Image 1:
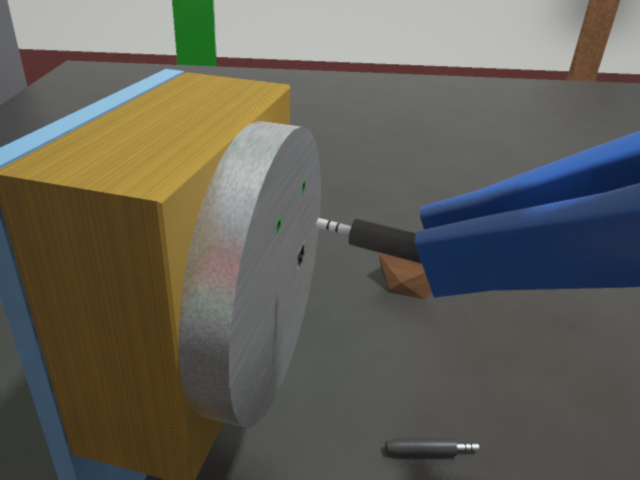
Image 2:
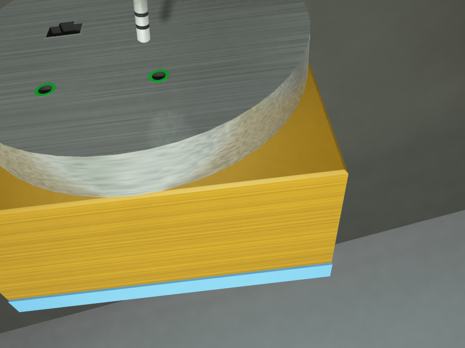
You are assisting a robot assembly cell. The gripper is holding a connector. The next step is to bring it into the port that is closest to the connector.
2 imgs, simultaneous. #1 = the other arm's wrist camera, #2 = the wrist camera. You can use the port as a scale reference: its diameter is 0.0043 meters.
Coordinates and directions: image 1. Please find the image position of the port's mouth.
x=278, y=225

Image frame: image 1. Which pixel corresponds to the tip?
x=317, y=222

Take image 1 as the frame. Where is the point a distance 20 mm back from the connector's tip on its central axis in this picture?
x=369, y=235

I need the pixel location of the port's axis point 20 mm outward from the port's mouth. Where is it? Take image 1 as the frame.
x=330, y=234

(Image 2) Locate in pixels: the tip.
x=144, y=40

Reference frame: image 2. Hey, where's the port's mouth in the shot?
x=158, y=75

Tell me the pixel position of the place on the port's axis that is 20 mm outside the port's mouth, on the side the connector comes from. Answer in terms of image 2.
x=143, y=14

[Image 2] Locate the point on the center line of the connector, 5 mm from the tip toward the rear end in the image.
x=142, y=23

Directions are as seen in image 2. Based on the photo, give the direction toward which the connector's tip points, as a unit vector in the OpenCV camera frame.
[-0.06, 0.67, 0.74]

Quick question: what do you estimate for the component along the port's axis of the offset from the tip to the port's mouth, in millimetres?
14.6

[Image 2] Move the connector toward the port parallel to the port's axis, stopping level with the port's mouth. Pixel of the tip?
x=155, y=83

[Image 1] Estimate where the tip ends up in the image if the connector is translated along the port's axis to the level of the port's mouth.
x=279, y=216

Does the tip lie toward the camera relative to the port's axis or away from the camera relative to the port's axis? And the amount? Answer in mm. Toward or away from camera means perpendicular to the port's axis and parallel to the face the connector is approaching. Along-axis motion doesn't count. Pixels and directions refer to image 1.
1.1 mm toward

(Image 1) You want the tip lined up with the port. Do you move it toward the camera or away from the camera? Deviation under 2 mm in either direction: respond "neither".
neither

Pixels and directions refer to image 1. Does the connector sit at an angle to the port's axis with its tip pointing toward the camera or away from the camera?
Away

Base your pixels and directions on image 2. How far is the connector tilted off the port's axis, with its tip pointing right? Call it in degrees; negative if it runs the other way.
-8

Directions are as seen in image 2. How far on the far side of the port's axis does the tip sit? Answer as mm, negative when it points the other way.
-3.4
